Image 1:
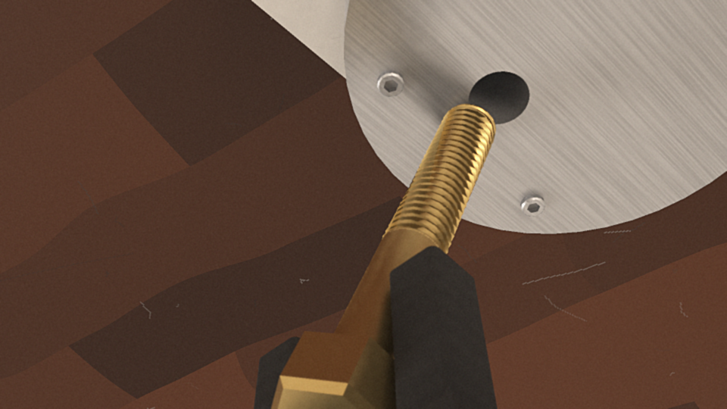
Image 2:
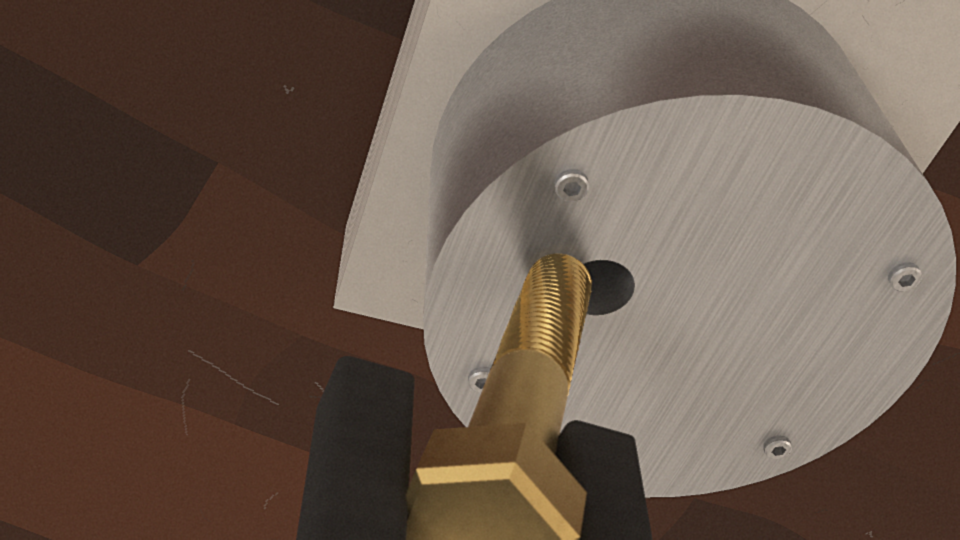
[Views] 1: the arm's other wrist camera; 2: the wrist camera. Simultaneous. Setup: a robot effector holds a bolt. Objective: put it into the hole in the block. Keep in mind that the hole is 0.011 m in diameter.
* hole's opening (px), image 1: (498, 98)
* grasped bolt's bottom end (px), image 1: (470, 125)
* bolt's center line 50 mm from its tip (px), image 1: (378, 324)
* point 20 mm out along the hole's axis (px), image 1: (517, 162)
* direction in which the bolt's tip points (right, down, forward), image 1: [0.35, -0.61, 0.71]
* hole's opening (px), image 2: (598, 288)
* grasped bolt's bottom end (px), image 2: (559, 283)
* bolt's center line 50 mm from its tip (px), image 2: (508, 449)
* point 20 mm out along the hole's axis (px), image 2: (613, 380)
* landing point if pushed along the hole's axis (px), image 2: (558, 275)
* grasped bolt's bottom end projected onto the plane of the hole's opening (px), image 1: (469, 120)
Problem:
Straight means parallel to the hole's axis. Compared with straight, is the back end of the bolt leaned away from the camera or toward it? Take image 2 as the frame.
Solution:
Toward the camera
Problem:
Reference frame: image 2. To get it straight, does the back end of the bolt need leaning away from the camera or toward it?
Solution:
Away from the camera
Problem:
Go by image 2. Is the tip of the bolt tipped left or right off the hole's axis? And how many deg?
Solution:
right, 8 degrees
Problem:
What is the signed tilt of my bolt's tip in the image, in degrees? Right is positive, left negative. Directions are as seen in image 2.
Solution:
8°
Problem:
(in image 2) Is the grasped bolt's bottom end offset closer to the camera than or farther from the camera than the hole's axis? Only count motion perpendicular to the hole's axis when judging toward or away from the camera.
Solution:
closer
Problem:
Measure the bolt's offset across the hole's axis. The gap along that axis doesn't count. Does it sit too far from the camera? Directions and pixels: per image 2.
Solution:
No.
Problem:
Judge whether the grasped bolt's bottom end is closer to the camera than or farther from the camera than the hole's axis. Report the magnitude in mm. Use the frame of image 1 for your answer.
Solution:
farther, 2.9 mm
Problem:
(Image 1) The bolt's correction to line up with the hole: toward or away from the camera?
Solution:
Toward
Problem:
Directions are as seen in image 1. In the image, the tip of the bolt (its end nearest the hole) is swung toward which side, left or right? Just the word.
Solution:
right
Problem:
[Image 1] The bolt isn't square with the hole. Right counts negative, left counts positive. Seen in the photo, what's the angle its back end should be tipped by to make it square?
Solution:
-21°
